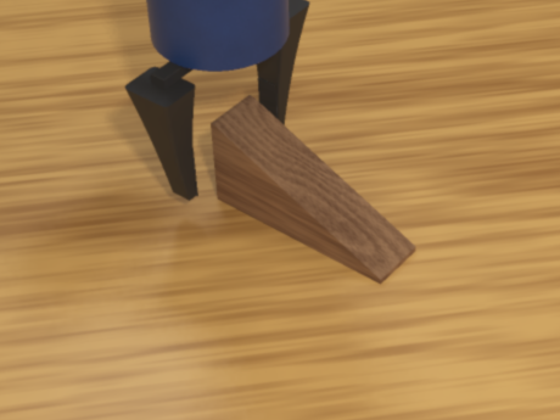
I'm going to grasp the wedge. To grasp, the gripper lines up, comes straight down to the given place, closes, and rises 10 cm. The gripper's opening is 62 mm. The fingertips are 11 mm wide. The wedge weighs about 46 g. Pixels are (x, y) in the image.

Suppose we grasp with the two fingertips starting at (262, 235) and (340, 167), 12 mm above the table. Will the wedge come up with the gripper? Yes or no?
Yes
